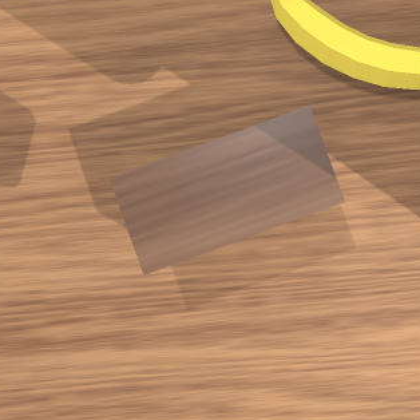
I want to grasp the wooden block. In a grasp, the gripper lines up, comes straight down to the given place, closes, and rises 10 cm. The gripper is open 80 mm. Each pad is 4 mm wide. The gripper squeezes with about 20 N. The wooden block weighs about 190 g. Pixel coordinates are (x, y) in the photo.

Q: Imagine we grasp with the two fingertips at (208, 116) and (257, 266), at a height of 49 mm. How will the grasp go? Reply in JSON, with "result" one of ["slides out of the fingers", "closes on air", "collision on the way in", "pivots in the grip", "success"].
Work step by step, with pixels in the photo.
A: Way in: clear.
The fingers overlap it by 16 mm from their tips.
Width at the pads: 48 mm
Once gripped, the pads press on it head-on.
Weight: about 190 g
Center of mass: (237, 191), 0 mm horizontally from the middle of where it's gripped
The pads can hold that.
Answer: {"result": "success"}
